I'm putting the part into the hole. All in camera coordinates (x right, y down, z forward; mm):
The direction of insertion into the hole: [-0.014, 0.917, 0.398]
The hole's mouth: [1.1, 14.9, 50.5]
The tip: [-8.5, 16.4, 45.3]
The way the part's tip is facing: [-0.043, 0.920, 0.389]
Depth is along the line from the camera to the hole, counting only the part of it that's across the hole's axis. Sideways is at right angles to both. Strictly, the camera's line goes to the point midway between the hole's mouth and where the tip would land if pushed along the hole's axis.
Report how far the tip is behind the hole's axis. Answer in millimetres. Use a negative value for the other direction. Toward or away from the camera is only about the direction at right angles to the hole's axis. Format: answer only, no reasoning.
-4.5
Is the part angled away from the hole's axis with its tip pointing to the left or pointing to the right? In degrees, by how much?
Left, 2°
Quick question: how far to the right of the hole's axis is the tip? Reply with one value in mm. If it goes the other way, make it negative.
-10.0
